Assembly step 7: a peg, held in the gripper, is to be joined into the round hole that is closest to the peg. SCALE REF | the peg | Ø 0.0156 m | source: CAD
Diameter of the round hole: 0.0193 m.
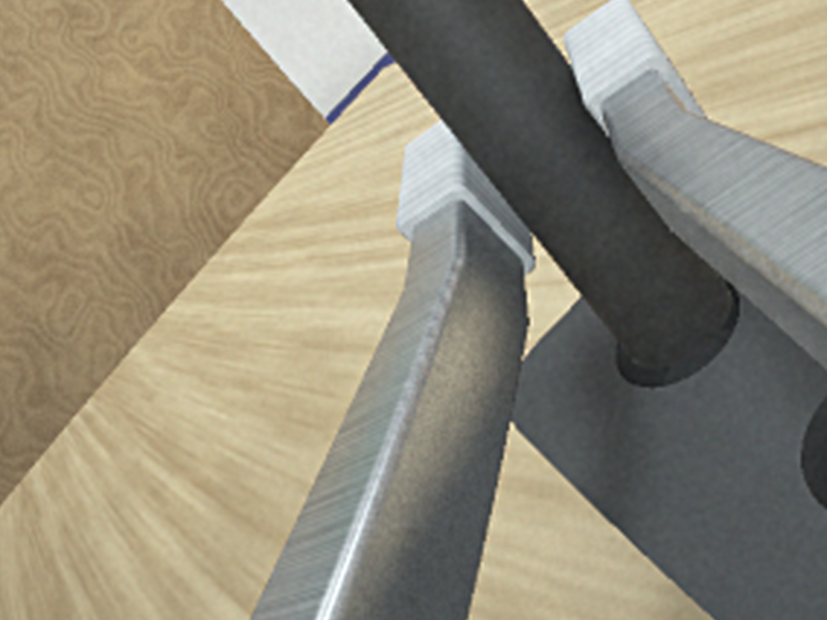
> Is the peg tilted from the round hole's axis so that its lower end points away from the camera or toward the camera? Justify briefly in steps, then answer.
If it were straight, the peg would be seen about 51° from end-on
It's seen about 57° from end-on
Its top leans 57 - 51 = 6° away from the camera, so its lower end points toward the camera
Answer: Toward
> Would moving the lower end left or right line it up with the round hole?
Left
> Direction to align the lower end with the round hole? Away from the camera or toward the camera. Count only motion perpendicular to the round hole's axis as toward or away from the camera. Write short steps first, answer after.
Lower end at (679, 323), round hole at (676, 328)
Gap along the axis ≈ 2.1 mm
Pushed straight in, it lands at (686, 332)
Its miss has a component of 9.6 px toward the camera
Scale that way ≈ 4.66 px/mm
Offset = 9.6 / 4.66 = 2.1 mm
Answer: Away
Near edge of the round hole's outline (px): (705, 366)
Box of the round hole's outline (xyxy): [615, 274, 739, 387]
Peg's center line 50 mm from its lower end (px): (443, 10)
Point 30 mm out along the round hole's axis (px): (549, 170)
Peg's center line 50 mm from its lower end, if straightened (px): (438, 21)
